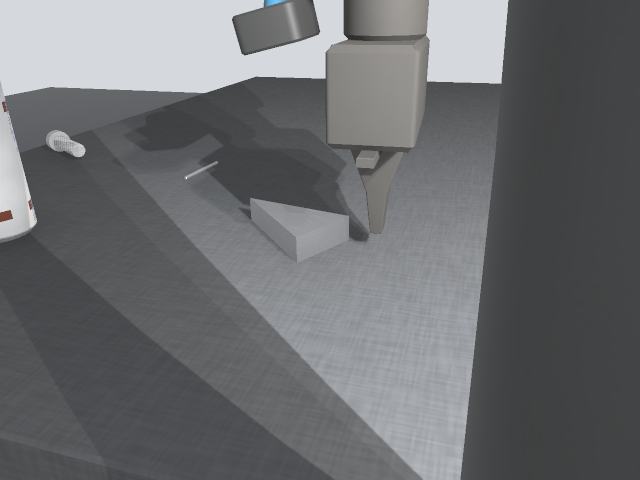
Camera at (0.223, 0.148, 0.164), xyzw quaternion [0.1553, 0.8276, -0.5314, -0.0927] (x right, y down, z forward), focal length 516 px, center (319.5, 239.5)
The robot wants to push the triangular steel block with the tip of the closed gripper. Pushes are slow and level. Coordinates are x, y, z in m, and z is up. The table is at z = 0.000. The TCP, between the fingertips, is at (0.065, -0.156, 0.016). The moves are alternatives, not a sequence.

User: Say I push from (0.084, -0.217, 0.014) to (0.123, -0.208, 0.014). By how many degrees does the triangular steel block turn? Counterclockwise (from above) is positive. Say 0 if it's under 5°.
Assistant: 35

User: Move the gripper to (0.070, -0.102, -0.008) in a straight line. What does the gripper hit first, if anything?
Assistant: The table

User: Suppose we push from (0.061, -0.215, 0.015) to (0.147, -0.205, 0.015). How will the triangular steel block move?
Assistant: It slides, and turns counterclockwise by about 45° (seen from above).

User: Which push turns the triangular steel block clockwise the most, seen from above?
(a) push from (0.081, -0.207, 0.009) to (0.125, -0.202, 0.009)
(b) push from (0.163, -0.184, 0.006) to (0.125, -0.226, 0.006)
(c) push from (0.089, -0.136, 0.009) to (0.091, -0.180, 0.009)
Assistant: (b)

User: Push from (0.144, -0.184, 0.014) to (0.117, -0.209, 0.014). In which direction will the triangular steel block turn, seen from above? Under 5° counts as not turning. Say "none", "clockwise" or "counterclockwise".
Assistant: clockwise

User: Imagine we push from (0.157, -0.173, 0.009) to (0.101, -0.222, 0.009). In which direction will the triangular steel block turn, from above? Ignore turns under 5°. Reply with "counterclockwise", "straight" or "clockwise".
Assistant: clockwise
